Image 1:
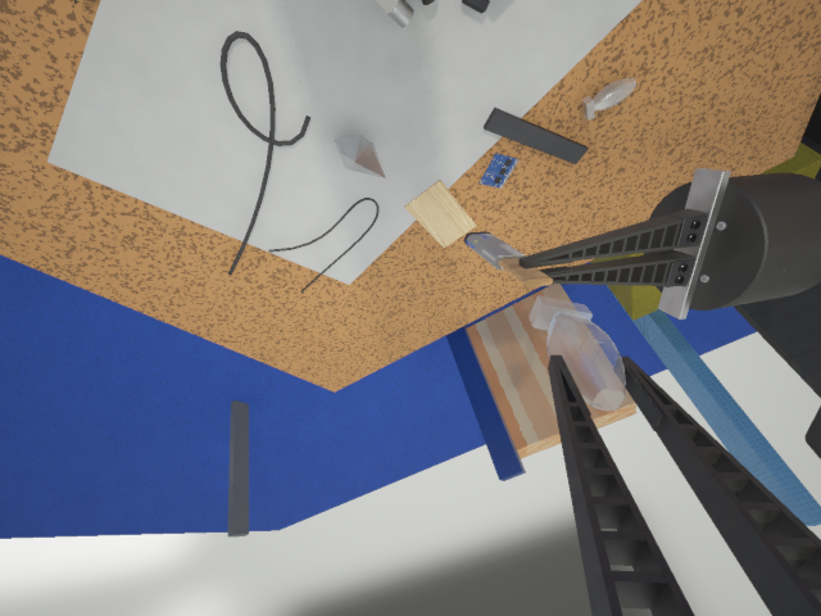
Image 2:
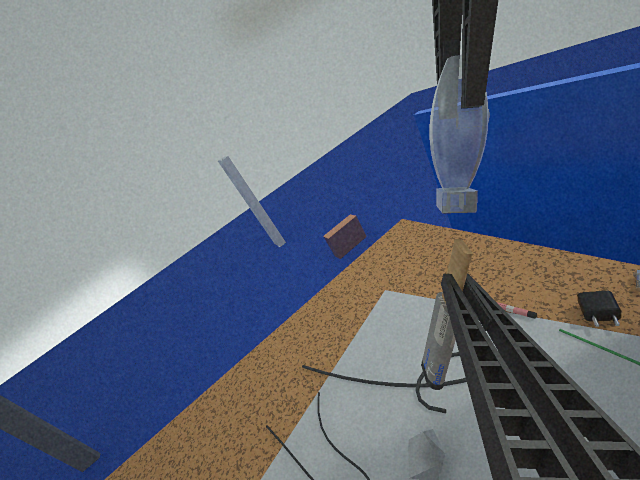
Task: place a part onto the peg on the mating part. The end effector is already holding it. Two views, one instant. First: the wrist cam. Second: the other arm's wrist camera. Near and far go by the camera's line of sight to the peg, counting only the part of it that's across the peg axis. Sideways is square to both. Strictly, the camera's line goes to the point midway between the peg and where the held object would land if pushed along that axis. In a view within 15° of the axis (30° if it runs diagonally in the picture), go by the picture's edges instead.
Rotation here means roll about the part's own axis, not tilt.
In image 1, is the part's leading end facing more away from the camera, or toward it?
Away
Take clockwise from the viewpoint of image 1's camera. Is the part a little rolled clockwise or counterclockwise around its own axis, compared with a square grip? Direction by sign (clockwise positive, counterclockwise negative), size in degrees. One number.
12
